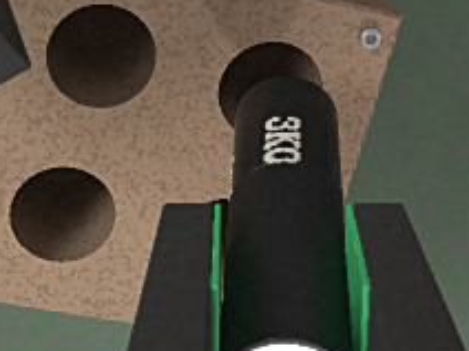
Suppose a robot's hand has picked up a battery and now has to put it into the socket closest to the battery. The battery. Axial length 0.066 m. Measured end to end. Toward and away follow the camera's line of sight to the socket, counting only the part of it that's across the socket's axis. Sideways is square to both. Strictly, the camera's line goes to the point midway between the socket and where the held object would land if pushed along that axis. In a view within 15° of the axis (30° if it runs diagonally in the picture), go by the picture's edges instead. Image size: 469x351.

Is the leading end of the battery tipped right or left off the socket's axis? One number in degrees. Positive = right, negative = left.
14
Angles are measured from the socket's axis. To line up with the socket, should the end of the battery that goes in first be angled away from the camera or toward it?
away
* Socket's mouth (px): [270, 92]
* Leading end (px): [286, 118]
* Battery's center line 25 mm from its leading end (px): [286, 203]
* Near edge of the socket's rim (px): [248, 47]
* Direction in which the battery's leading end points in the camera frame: [0.04, -0.51, 0.86]
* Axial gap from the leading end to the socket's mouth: 14.5 mm
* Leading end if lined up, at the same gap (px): [284, 119]
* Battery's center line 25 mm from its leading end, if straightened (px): [314, 174]
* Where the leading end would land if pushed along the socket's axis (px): [272, 91]
